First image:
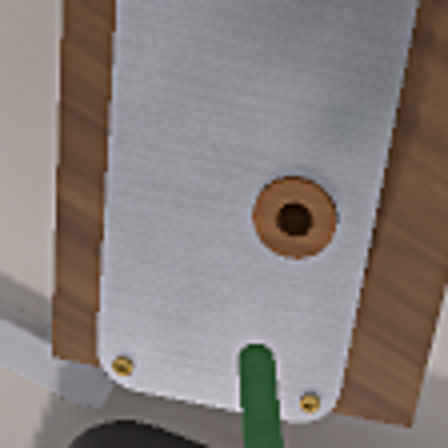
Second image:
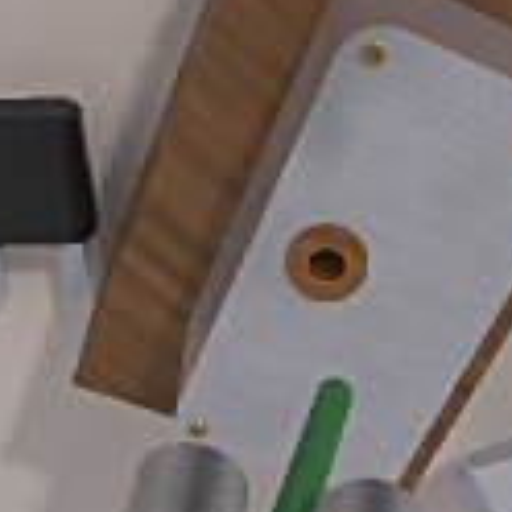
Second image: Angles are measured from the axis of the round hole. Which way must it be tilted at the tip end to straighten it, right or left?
left
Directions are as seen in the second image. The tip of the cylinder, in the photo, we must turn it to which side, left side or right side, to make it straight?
left
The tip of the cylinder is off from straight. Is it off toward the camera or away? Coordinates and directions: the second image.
away
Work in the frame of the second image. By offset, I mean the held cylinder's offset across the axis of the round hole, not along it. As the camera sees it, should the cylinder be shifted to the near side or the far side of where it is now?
the far side
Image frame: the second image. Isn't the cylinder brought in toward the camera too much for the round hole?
Yes
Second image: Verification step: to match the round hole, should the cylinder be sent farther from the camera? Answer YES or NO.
YES
